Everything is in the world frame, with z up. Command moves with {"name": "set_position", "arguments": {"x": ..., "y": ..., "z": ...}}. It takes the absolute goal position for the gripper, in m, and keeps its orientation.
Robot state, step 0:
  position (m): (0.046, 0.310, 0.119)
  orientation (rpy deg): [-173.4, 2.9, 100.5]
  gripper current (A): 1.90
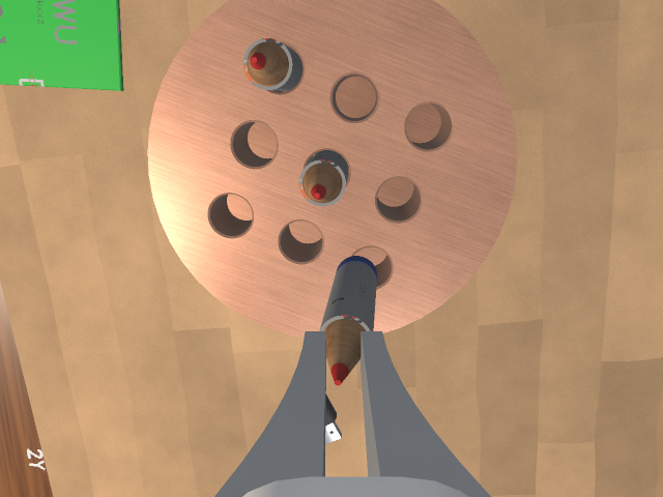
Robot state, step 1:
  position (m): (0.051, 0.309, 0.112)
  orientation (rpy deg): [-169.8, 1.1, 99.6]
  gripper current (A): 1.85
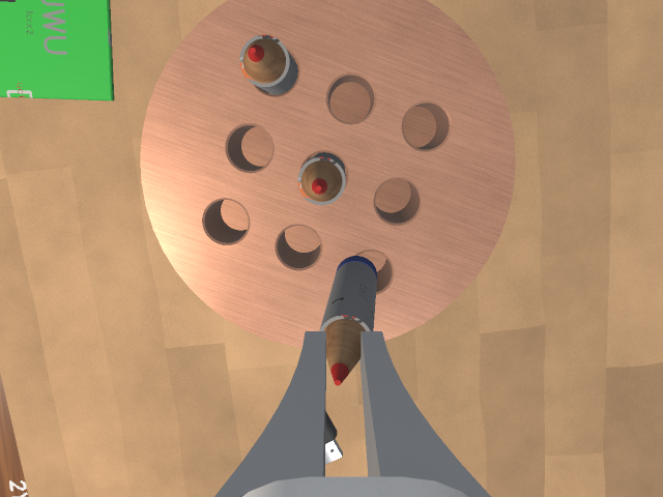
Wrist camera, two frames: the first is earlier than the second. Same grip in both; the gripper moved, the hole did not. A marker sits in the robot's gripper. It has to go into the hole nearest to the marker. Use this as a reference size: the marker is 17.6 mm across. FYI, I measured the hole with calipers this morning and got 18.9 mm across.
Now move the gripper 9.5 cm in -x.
{"name": "set_position", "arguments": {"x": -0.044, "y": 0.309, "z": 0.112}}
